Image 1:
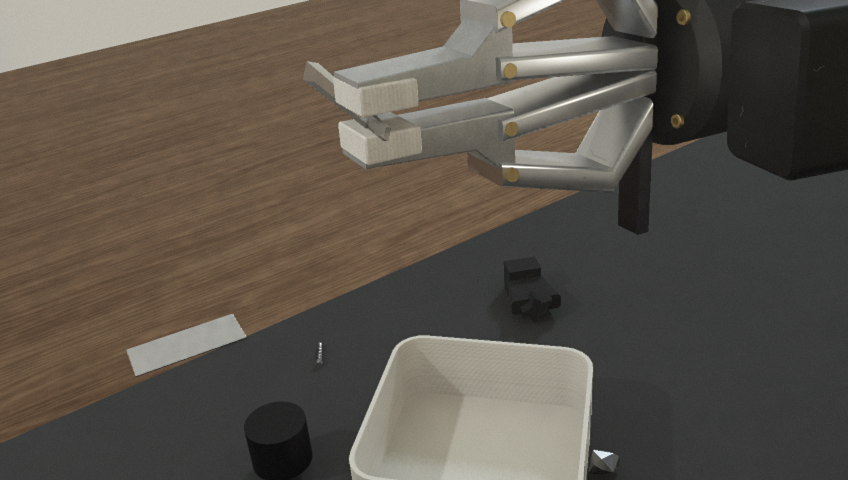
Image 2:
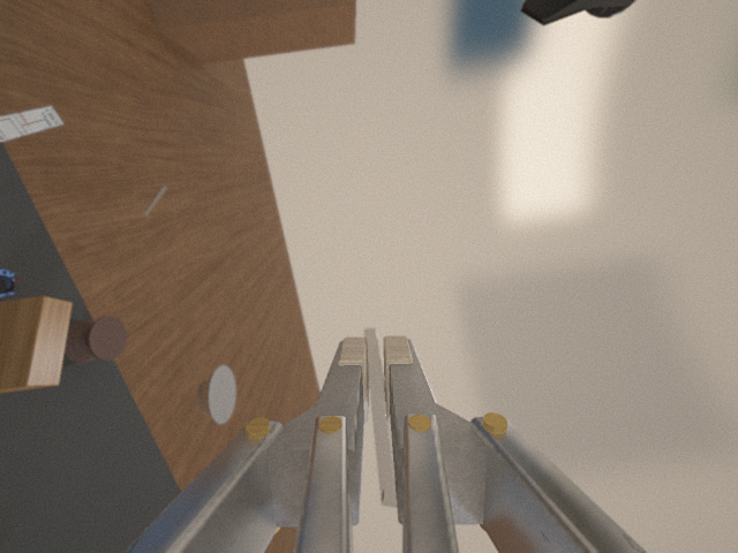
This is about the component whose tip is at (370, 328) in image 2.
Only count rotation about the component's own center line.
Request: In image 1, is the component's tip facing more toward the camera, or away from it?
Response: Toward
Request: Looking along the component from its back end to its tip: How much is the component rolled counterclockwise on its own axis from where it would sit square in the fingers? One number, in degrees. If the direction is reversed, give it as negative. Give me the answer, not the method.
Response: 17
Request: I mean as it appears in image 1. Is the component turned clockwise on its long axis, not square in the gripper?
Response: Yes
